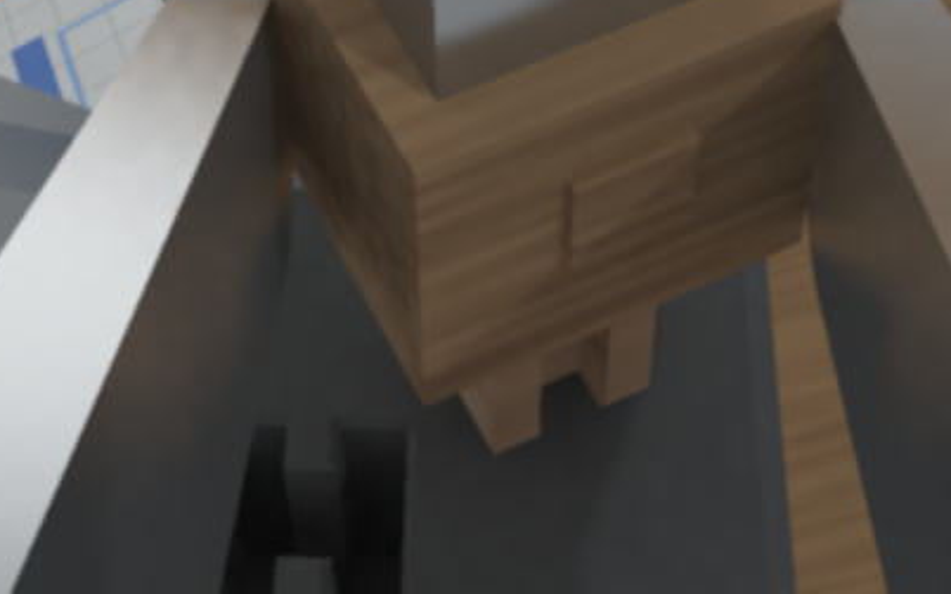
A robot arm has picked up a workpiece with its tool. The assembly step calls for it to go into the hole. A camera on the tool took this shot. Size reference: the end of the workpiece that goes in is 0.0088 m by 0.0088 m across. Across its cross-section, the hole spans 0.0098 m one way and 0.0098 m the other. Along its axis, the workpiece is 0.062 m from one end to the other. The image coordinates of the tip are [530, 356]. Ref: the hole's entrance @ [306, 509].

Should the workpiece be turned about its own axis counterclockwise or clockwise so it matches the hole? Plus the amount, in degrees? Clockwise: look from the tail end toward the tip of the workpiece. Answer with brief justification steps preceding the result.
Across its tip, its midline runs from [458, 387] to [601, 325]
Matched to the hole, that would run from [449, 353] to [611, 358]
So it's rolled about 28° counterclockwise
=> clockwise, 28°

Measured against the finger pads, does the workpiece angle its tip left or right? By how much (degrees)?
left, 1°

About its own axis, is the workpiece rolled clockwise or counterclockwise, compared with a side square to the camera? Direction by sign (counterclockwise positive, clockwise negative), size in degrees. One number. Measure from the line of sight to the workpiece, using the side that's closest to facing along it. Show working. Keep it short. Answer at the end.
Across its tip, its midline runs from [458, 387] to [601, 325]
Square to the camera, that would run from [449, 352] to [611, 360]
So it's rolled about 29° counterclockwise
=> 29

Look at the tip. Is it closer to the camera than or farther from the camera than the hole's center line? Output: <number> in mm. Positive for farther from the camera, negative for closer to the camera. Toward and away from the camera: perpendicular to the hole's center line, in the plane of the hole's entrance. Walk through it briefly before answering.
Tip at [530, 356], hole at [306, 509]
Gap along the axis ≈ 1.5 mm
Pushed straight in, it lands at [530, 371]
Its miss has a component of 126.8 px farther from the camera
Scale that way ≈ 17.46 px/mm
Offset = 126.8 / 17.46 = 7.3 mm
=> 7.3

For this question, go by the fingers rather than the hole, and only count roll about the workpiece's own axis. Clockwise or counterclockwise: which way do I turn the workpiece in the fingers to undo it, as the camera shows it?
clockwise

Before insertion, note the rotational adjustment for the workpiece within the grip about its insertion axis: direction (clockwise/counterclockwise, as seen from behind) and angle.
Clockwise, 28°

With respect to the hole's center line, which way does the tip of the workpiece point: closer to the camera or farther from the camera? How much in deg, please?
farther, 1°

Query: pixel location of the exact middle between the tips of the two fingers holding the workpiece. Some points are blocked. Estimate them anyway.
[544, 94]

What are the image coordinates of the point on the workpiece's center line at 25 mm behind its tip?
[537, 53]

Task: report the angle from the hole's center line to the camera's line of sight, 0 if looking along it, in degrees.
28°

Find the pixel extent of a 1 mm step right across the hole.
19.8

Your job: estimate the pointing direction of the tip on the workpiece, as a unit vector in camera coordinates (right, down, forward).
[0.07, 0.68, 0.73]

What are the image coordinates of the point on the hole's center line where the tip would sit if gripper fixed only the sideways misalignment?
[304, 494]

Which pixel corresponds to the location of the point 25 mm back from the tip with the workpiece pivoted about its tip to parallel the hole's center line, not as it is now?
[532, 48]
